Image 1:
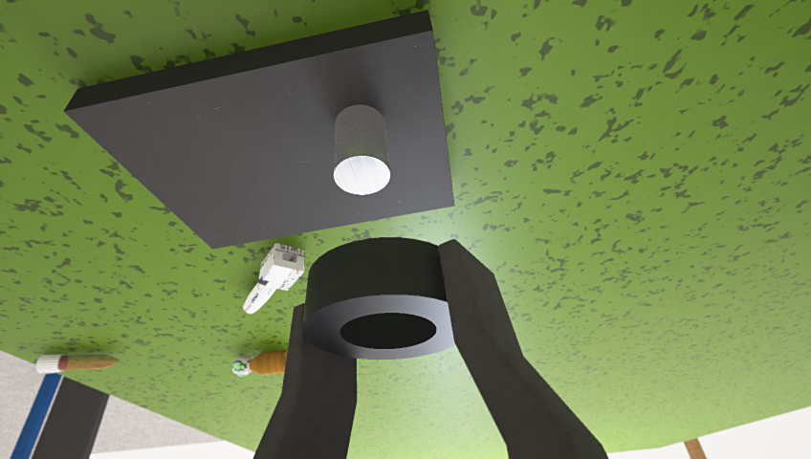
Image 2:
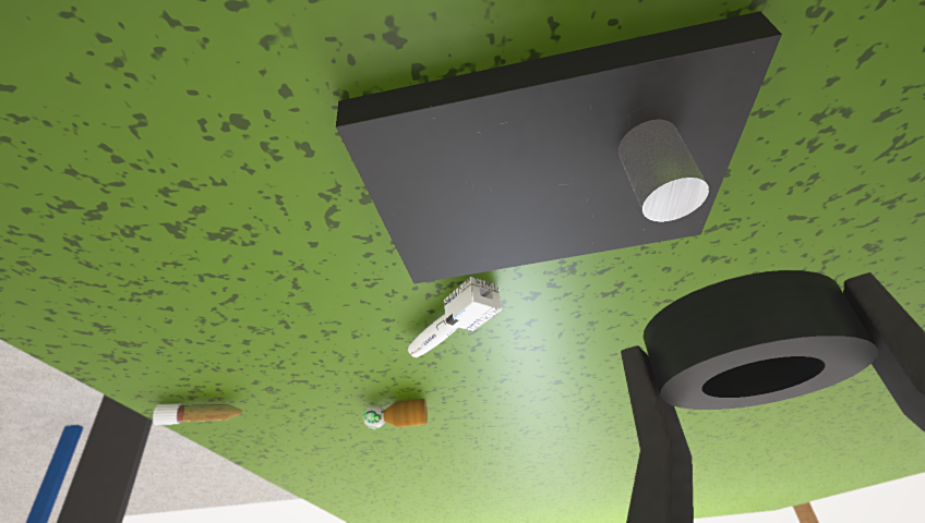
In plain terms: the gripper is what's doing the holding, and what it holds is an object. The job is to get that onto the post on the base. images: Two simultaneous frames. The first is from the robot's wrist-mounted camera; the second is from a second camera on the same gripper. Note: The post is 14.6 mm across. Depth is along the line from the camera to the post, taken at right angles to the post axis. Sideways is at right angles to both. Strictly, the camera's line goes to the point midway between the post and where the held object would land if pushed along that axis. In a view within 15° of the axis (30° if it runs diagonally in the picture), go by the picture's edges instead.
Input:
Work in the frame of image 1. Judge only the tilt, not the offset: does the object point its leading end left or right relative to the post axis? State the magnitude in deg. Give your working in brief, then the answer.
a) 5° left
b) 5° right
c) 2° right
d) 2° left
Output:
Leading end at (387, 280)
10 mm back along its center line: (388, 320)
If it were straight, that would be at (390, 320)
The difference has a component of 2.0 px left
At about 4.53 px/mm, that's 2.0 / 4.53 = 0.4 mm
Its back end leans asin(0.4 / 10) = 2° that way, so its leading end points right
=> c

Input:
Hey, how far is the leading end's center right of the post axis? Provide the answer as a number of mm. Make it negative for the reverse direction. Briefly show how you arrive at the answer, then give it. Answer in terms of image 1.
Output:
Leading end at (387, 280), post at (362, 176)
Gap along the axis ≈ 28.1 mm
Pushed straight on, it lands at (381, 190)
Its miss has a component of 18.4 px right
Scale that way ≈ 3.73 px/mm
Offset = 18.4 / 3.73 = 4.9 mm
=> 4.9

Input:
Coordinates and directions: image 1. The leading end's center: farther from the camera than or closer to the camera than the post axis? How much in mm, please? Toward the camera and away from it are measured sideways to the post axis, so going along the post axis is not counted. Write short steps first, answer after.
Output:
Image 1: leading end at (387, 280), post at (362, 176)
Image 2: leading end at (734, 319), post at (675, 200)
Let g be the gap along the axis, d the offset away from image 1's camera, and s the offset to the right in image 1
s ≈ 4.9 mm
In image 1 it looks 24.4 mm out along the axis: 0.73 g + 0.68 d - 0.02 s = 24.4
In image 2 it looks 0.4 mm across the axis (right is positive): -0.6 d + 0.8 s = 0.4
Solving: g = 28.1 mm, d = 5.9 mm
=> 5.9 mm farther

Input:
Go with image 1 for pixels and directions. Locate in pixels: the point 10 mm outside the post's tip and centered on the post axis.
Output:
(363, 205)

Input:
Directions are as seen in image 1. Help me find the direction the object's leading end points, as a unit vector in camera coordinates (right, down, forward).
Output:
[-0.04, -0.81, 0.58]

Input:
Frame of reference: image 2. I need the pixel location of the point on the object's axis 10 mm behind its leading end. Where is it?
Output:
(754, 365)

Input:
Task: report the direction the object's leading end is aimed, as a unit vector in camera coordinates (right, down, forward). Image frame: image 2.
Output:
[-0.04, -0.81, 0.58]

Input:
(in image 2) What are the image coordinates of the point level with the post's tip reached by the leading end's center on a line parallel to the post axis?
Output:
(684, 216)

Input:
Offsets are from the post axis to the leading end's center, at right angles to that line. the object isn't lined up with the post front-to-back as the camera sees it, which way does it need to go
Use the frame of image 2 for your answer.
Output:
forward, toward the camera

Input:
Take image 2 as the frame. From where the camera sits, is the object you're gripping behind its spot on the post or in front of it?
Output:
Behind
